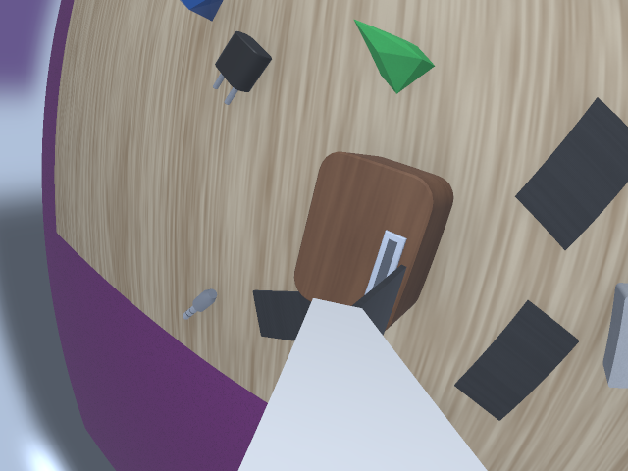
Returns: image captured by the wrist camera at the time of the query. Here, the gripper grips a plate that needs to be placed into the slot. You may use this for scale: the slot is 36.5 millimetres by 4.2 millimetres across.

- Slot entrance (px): (380, 280)
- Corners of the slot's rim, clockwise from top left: (388, 238), (397, 242), (371, 318), (363, 313)
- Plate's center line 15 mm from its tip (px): (377, 316)
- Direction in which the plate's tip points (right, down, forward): [0.57, -0.24, 0.79]
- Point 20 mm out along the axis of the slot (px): (357, 293)
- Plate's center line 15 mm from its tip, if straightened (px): (377, 313)
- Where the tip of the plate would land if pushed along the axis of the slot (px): (393, 300)

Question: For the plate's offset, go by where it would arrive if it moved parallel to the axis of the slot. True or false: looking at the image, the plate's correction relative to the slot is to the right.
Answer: False

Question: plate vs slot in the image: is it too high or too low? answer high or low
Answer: low

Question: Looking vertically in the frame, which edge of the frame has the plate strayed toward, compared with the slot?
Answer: The bottom edge

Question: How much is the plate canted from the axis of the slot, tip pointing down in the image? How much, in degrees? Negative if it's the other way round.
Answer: -5.5

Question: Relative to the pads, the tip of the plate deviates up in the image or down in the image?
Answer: Up
